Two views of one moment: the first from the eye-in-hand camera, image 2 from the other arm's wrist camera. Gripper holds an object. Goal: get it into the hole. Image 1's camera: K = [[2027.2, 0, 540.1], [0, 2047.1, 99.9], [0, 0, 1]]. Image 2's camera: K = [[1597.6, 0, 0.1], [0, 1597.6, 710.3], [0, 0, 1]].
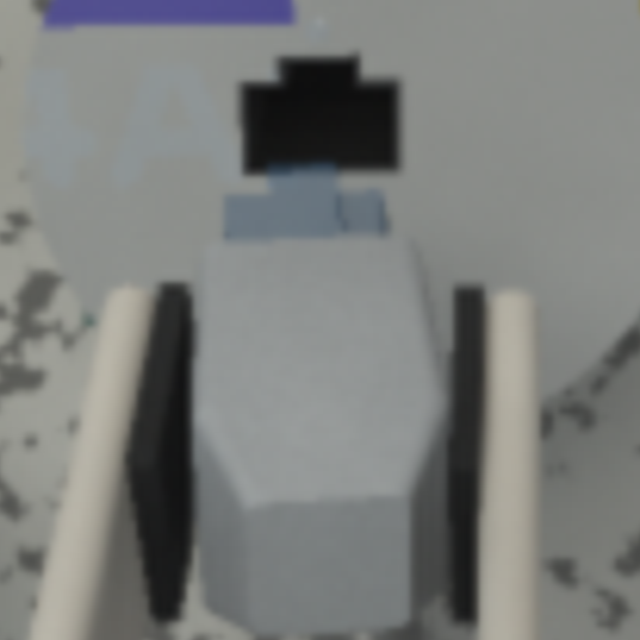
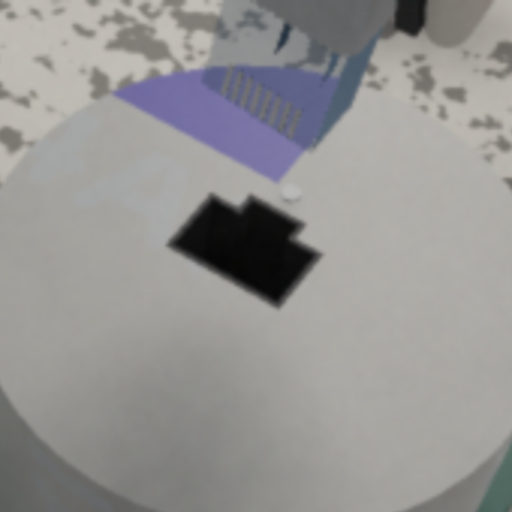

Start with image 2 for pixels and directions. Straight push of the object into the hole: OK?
Not yet. Tilt the object's rear end 5 degrees left and 3 degrees away from the camera, pivoting on its tip. Then guide it straight in.
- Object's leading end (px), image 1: [304, 231]
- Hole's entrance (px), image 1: [321, 127]
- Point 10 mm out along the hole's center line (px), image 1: [313, 176]
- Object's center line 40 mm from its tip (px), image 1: [328, 549]
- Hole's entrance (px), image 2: [244, 250]
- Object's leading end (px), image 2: [275, 96]
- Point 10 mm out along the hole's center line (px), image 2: [258, 178]
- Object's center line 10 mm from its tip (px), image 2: [304, 10]
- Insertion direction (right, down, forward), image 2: [0.01, 0.40, 0.91]
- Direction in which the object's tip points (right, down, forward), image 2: [-0.07, 0.34, 0.94]
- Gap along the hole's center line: 20 mm
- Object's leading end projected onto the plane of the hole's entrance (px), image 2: [245, 249]
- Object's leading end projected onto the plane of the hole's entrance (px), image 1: [321, 126]
